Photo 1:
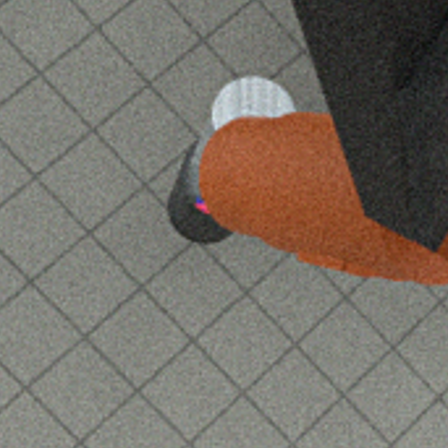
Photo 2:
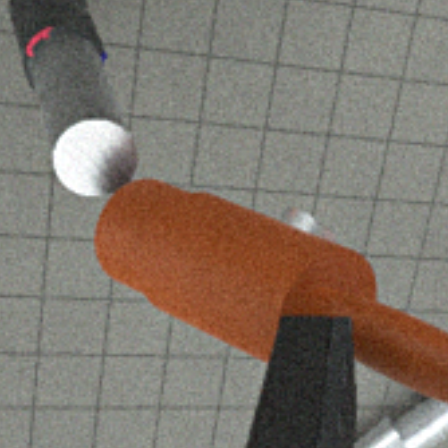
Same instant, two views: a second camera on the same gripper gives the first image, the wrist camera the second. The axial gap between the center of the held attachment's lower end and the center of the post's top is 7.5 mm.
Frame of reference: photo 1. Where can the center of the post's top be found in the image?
(255, 118)
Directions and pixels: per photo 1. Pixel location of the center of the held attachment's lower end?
(250, 175)
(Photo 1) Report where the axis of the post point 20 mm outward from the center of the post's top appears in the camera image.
(276, 81)
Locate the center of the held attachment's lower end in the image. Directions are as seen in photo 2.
(139, 231)
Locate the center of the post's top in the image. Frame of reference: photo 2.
(96, 158)
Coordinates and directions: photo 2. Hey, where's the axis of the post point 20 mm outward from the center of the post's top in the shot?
(114, 214)
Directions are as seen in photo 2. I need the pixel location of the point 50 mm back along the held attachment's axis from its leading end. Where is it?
(380, 338)
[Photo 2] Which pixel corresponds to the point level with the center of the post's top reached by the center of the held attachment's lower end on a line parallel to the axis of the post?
(132, 210)
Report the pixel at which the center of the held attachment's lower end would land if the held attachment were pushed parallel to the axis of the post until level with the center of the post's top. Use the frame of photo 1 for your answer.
(243, 185)
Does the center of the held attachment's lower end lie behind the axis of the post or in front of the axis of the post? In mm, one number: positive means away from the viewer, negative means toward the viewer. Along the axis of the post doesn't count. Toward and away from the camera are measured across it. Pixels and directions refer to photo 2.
9.8
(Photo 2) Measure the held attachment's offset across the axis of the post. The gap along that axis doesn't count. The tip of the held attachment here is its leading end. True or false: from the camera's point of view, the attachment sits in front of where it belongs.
False
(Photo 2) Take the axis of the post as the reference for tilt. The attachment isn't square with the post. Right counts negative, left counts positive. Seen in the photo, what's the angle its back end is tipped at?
-29°
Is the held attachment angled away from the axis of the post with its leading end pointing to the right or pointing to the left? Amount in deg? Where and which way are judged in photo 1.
left, 25°
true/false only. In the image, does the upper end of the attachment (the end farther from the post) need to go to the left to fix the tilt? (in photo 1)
true
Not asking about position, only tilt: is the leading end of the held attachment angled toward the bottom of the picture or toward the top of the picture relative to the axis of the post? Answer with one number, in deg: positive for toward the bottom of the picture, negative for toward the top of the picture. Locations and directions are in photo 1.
-13
